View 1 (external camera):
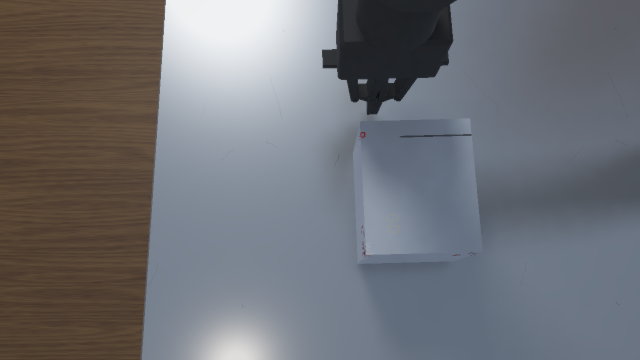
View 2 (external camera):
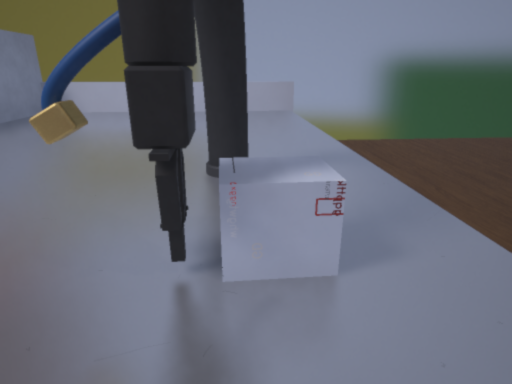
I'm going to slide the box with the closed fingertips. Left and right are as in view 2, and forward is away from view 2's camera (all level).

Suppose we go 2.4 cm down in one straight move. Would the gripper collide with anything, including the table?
Yes.
